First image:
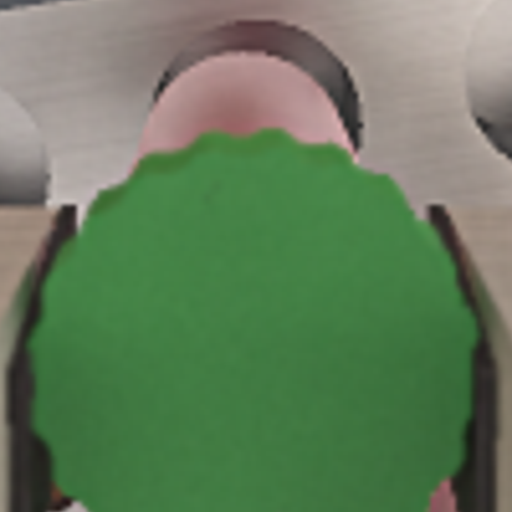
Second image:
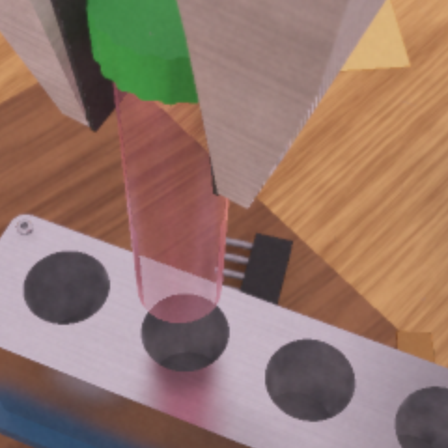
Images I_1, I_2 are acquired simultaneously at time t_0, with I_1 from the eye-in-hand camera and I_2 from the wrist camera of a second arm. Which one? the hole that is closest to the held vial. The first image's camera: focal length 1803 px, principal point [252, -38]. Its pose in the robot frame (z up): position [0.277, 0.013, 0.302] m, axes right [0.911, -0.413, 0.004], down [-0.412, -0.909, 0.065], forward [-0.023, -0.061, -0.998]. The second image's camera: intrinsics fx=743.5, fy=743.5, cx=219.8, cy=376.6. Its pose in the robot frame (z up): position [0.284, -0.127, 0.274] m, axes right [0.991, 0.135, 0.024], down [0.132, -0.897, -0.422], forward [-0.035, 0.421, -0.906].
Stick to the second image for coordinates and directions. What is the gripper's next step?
It's lined up and straight, so guide it straight in.
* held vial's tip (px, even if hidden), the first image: [244, 153]
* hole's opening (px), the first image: [256, 124]
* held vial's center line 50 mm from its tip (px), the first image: [248, 243]
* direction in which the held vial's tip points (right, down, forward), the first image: [-0.01, -0.05, 1.00]
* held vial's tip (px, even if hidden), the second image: [179, 288]
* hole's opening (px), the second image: [185, 331]
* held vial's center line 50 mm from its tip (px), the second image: [177, 164]
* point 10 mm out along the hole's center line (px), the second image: [184, 315]
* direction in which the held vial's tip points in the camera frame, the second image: [-0.04, 0.43, 0.90]
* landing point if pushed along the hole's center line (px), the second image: [181, 328]
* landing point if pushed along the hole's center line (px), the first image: [244, 122]
